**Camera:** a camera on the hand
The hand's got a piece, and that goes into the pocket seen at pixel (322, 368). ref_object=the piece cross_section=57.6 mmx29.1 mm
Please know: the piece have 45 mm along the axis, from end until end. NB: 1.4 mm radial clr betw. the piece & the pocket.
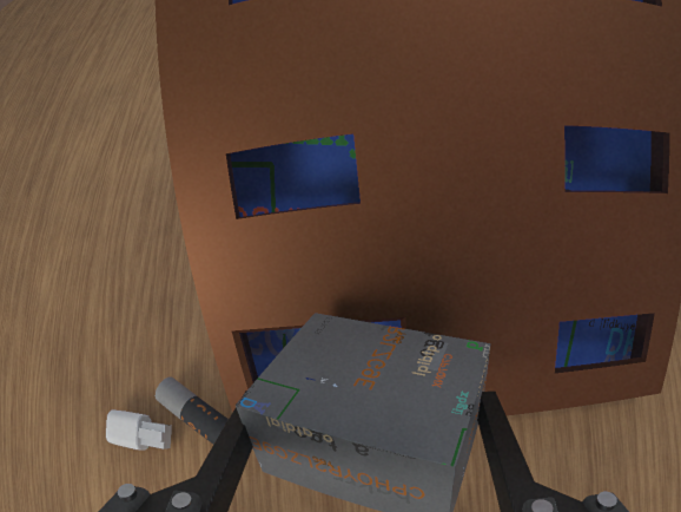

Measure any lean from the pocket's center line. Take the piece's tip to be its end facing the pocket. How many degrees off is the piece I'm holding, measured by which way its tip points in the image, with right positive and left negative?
17°
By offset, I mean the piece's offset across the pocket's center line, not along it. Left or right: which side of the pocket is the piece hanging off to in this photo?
right
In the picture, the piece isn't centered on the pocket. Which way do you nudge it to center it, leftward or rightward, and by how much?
Leftward, 25.9 mm
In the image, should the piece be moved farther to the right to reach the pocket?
No
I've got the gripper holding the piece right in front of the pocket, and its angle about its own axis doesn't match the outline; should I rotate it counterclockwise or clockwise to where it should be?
Rotate it 5° counterclockwise.
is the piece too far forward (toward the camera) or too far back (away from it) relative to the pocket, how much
too far forward, 14.8 mm
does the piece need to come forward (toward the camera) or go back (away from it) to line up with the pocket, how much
back, 14.8 mm
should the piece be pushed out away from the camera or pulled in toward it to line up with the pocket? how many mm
pushed out away from the camera, 14.8 mm
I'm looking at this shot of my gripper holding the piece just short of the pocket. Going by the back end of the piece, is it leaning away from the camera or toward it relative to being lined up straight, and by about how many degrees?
Away from the camera, 13°
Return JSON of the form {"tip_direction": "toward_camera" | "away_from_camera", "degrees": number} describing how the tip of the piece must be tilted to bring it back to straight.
{"tip_direction": "away_from_camera", "degrees": 13}
